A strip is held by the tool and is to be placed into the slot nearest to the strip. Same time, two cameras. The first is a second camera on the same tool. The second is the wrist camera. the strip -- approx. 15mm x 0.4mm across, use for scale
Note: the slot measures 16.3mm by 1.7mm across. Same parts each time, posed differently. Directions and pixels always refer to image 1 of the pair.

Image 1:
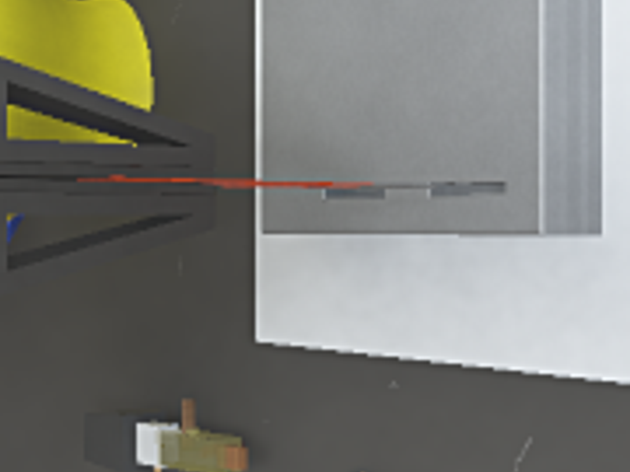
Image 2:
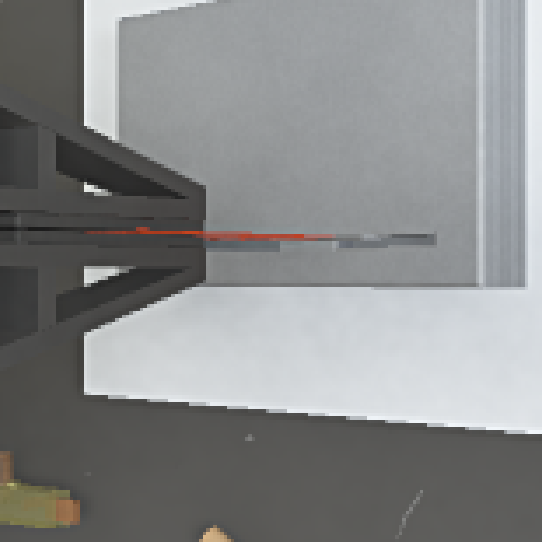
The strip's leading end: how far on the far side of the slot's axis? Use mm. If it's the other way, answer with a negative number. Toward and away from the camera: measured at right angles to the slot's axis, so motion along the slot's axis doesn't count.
0
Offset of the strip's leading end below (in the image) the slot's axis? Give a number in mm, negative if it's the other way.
0
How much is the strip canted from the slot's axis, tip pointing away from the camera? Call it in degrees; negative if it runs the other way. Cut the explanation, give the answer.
0
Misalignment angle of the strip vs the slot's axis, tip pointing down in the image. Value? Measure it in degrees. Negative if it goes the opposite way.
0
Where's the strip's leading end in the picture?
(401, 187)
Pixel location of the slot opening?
(465, 188)

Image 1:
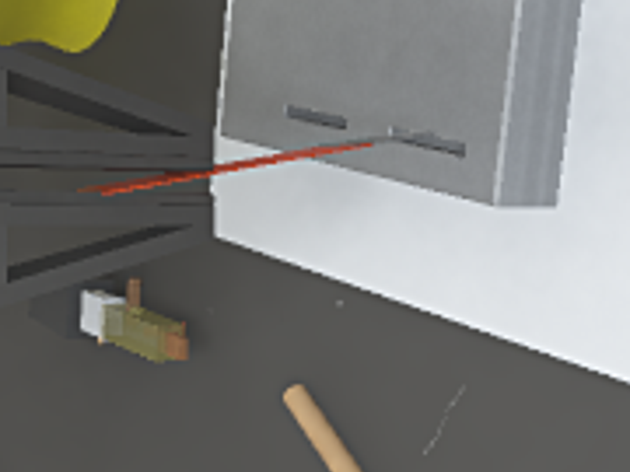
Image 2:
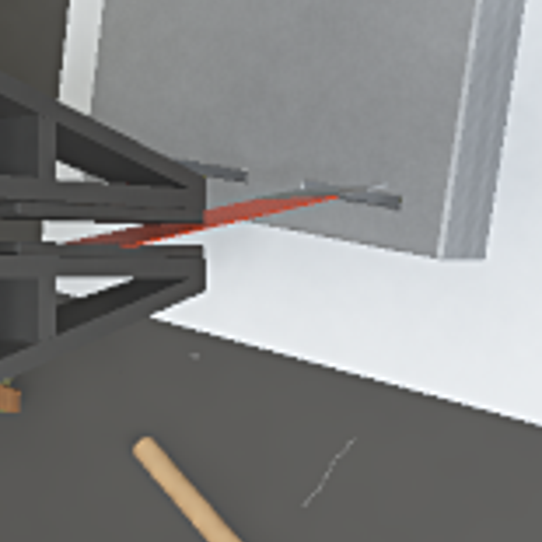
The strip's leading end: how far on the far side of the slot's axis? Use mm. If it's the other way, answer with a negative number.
-3
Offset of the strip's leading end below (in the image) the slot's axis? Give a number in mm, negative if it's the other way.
-1
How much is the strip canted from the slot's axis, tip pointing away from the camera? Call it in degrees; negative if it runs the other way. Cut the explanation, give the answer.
-4
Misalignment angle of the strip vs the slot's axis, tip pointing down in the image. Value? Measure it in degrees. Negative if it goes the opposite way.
-11
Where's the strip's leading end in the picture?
(405, 135)
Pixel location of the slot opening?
(425, 142)

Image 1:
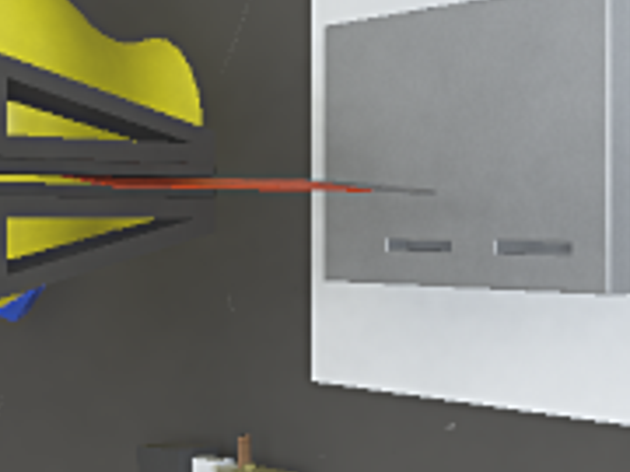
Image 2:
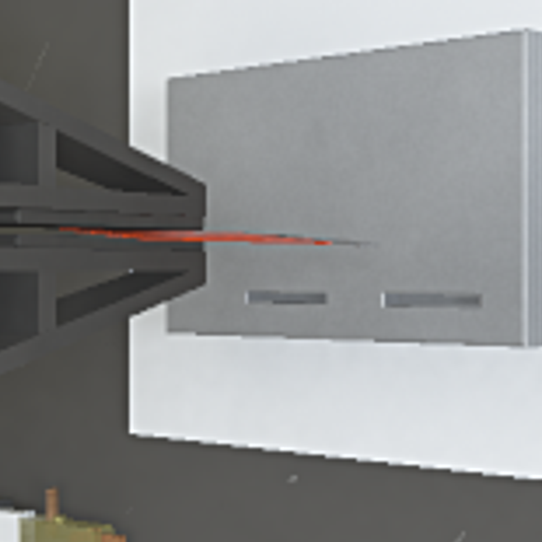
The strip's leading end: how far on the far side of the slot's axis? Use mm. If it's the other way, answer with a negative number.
-1
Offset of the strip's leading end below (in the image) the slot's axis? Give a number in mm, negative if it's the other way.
-8
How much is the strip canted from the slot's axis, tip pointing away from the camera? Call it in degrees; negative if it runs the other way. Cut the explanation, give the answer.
0
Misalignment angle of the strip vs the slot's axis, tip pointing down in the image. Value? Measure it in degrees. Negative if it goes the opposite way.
0
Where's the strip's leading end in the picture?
(399, 187)
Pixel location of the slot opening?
(531, 247)

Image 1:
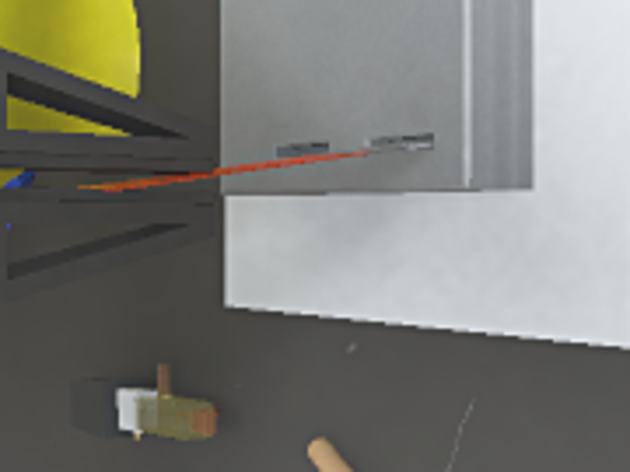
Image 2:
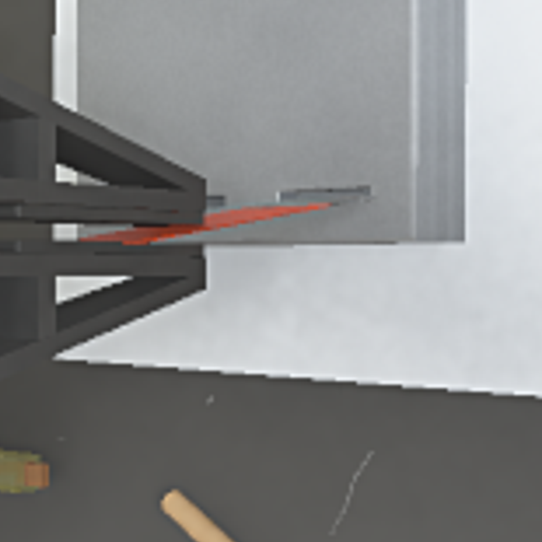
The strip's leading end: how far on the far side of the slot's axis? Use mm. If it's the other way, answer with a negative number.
-4
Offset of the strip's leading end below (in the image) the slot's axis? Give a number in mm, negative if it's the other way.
0
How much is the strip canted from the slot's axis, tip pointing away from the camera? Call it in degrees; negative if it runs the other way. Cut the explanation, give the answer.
+5
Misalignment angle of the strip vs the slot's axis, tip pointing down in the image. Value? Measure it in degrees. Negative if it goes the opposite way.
-8
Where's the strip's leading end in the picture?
(396, 146)
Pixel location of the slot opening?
(398, 143)

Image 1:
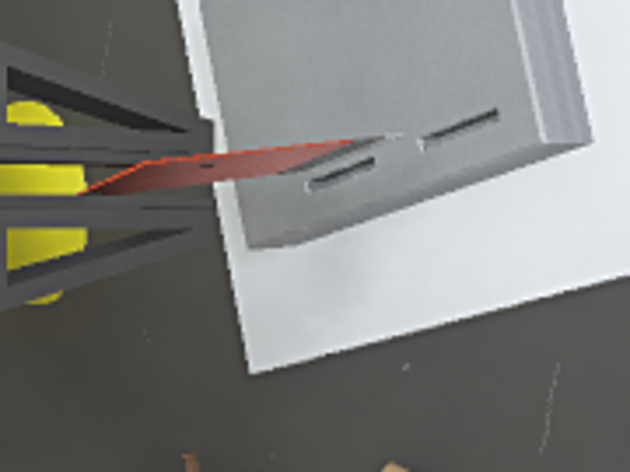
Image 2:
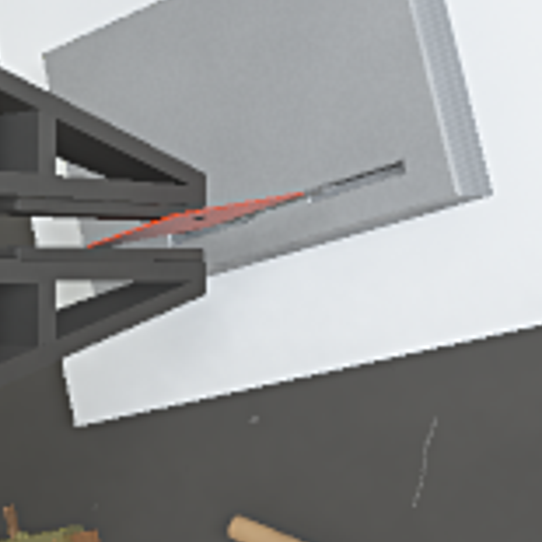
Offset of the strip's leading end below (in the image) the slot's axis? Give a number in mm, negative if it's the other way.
+3
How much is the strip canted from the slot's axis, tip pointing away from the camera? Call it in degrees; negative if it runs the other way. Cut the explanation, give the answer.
+7
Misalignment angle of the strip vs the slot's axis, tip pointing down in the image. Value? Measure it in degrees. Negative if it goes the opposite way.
-3
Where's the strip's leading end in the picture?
(362, 151)
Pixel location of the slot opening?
(457, 129)
